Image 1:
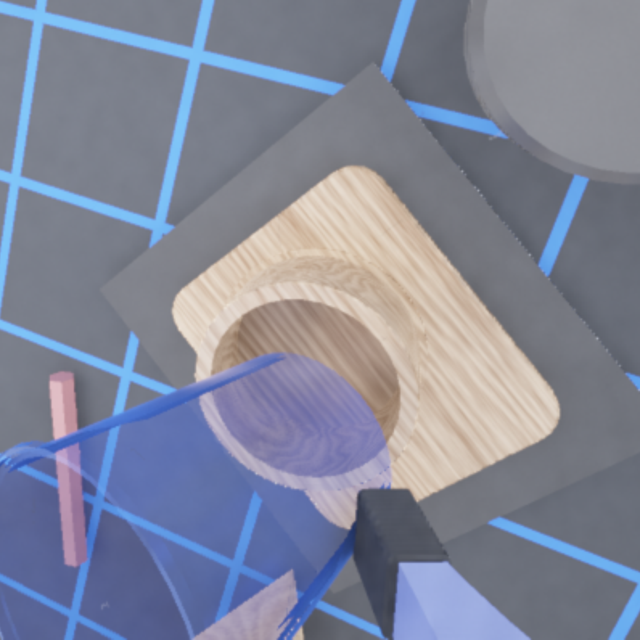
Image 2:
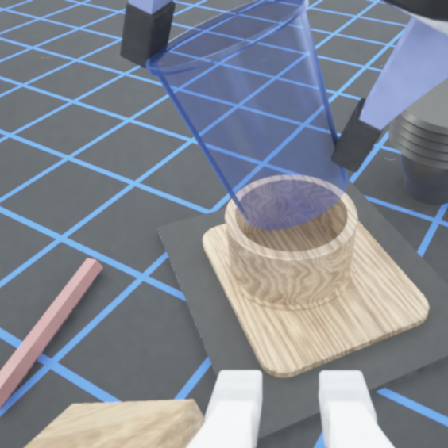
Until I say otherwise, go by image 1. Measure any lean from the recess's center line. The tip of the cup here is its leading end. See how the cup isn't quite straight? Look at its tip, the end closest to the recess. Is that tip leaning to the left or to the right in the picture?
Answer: Right
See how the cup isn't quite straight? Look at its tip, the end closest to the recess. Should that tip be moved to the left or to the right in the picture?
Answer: Left
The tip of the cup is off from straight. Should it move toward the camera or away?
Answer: away
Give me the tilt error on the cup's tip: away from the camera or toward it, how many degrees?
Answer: Toward the camera, 6°
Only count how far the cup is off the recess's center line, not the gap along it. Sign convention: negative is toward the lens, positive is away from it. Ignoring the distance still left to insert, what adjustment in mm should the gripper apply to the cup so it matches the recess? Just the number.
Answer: -5.2
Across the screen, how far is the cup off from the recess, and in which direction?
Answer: 4.4 mm to the right
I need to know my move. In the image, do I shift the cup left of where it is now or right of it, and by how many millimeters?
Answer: Left of it, 4.4 mm
